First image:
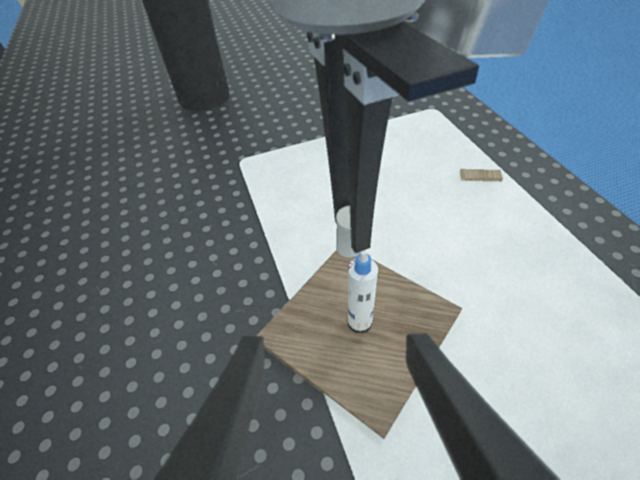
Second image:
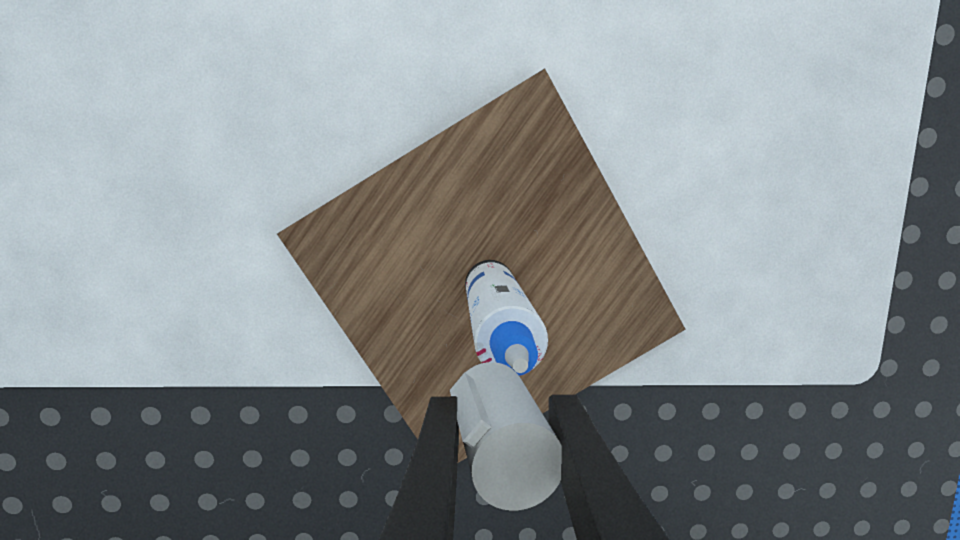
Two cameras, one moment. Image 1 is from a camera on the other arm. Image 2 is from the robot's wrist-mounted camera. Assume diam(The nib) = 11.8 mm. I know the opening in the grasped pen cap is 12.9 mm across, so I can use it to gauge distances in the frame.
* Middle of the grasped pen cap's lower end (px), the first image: (348, 246)
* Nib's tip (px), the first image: (363, 252)
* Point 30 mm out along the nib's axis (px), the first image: (365, 219)
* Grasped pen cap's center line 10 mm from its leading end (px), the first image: (349, 237)
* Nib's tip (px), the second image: (520, 365)
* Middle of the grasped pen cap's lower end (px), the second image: (488, 396)
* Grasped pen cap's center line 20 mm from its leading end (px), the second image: (506, 438)
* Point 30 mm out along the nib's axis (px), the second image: (543, 427)
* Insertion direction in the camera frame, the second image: [-0.06, -0.18, 0.98]
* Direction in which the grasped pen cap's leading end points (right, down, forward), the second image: [-0.16, -0.18, 0.97]
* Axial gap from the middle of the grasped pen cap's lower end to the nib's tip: 1.0 mm
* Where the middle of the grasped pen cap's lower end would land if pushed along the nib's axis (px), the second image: (488, 394)
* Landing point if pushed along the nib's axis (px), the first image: (348, 247)

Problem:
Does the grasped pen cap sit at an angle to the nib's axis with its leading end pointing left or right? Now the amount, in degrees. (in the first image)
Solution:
2° left

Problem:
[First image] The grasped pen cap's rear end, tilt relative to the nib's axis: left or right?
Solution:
Right

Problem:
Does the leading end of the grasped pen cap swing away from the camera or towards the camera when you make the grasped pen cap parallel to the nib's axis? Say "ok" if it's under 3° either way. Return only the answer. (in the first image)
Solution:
Towards

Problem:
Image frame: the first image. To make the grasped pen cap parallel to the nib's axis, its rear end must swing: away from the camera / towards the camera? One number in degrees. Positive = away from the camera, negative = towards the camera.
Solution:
5

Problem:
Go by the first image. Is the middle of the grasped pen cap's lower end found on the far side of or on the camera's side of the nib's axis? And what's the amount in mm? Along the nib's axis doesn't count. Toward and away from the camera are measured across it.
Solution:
3.6 mm to the far side

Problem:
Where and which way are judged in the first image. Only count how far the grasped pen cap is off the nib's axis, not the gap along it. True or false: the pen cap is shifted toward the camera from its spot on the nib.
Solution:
False
